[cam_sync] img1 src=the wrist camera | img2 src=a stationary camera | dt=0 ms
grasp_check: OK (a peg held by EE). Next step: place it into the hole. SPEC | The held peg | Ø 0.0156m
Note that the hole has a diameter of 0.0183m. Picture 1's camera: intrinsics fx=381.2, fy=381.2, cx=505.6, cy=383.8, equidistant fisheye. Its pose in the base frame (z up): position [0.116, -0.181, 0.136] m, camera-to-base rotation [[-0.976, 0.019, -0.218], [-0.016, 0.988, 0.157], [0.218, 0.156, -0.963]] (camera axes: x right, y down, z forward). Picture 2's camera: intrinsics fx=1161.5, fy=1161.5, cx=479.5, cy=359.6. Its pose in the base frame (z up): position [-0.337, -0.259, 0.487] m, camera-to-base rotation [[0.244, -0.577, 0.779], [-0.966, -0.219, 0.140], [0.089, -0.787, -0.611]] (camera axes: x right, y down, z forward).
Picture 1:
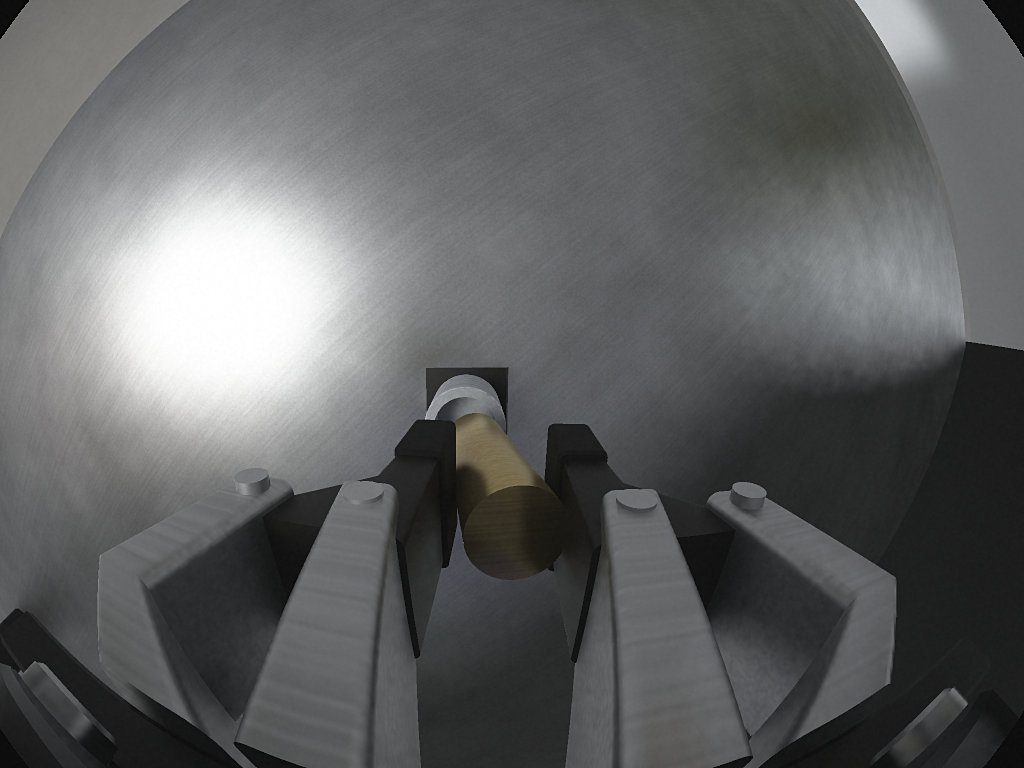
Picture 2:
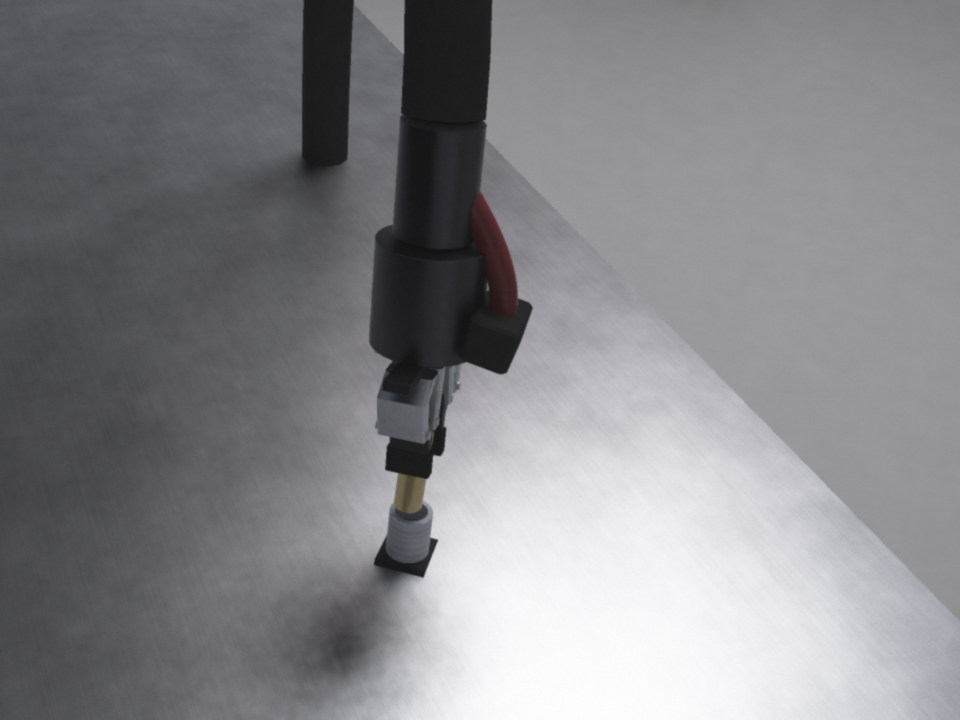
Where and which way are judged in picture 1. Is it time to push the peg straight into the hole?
Not yet. Tilt the peg's rear end 6° to the left and 3° away from the viewer, pivoting on its tip. Move the peg 0.0029 m to the left and 0.0018 m toward the viewer. Then slide it straight in.
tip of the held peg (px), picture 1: [475, 440]
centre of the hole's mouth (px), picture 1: [465, 427]
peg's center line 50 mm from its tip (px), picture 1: [511, 520]
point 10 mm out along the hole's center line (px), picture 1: [464, 437]
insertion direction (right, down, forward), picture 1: [-0.09, -0.16, 0.98]
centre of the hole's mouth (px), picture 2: [411, 510]
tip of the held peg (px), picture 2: [408, 503]
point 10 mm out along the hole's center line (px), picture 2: [413, 496]
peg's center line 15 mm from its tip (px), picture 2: [411, 483]
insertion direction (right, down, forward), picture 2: [-0.12, 0.86, 0.50]
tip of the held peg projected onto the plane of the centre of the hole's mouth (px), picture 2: [406, 512]
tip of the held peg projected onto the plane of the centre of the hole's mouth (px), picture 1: [474, 433]
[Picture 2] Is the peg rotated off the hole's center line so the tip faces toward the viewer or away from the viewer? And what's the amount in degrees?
away, 6°
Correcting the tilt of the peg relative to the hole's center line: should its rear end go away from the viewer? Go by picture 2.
yes
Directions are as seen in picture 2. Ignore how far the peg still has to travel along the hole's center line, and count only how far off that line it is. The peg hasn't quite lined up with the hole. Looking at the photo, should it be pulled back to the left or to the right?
It should be pulled back to the right.
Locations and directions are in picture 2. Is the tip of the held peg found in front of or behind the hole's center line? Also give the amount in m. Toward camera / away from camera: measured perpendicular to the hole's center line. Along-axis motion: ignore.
in front, 0.0024 m
